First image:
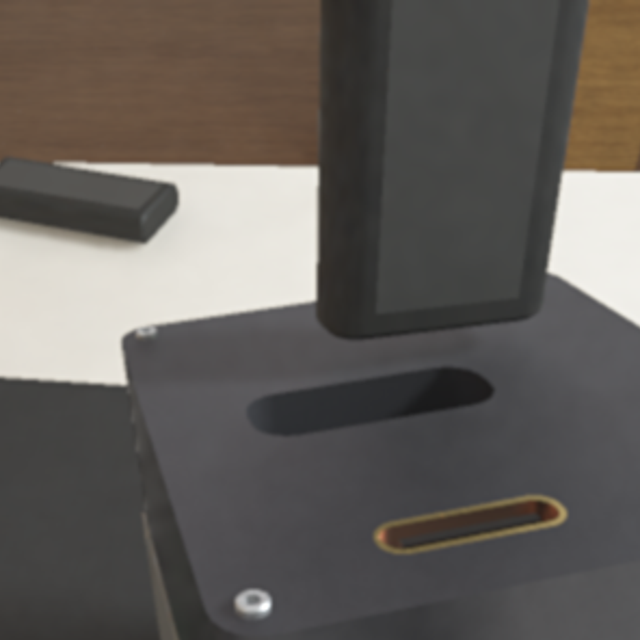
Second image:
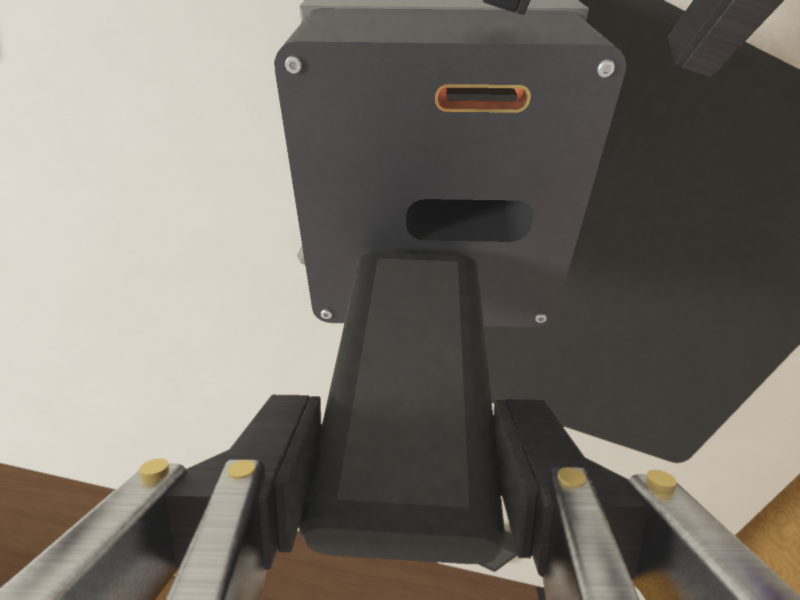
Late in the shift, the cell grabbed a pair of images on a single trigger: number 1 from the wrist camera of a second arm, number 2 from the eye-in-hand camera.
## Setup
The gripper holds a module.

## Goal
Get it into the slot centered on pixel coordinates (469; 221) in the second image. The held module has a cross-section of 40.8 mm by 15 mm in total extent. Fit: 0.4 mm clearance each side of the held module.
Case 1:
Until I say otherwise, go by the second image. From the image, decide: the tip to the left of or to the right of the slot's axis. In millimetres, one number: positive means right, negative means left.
-18.2
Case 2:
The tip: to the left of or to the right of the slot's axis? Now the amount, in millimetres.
Left, 18.2 mm
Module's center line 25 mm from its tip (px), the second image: (414, 319)
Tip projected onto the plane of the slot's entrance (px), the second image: (417, 259)
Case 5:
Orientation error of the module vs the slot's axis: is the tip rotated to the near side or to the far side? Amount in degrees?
Far side, 0.9°
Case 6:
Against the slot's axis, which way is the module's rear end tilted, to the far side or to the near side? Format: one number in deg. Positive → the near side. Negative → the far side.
0.9
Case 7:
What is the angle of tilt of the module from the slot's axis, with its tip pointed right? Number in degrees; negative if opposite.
2.0
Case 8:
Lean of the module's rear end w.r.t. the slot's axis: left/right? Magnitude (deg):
Left, 2.0°
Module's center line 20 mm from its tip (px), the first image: (438, 203)
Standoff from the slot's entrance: 6.0 mm
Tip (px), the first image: (428, 318)
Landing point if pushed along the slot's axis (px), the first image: (427, 349)
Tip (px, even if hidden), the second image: (417, 269)
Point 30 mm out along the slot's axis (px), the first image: (371, 216)
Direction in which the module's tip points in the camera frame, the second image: [0.06, -0.64, 0.76]
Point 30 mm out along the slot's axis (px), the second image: (477, 277)
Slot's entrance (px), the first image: (370, 399)
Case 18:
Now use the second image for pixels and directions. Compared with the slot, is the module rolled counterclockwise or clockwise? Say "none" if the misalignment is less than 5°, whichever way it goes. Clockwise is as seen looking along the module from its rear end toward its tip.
none
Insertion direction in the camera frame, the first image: [0.07, 0.83, 0.55]
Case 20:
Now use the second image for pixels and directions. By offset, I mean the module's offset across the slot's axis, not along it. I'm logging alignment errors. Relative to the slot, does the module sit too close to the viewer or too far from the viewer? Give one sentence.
It sits too far from the viewer.
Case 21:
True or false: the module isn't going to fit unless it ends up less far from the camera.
True
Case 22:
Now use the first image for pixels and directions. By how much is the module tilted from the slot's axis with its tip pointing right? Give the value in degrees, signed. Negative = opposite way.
-2.2
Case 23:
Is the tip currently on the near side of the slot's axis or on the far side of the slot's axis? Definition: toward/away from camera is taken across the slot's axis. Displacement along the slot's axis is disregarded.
Far side
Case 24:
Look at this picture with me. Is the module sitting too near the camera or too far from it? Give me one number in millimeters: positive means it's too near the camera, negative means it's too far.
-20.7 mm
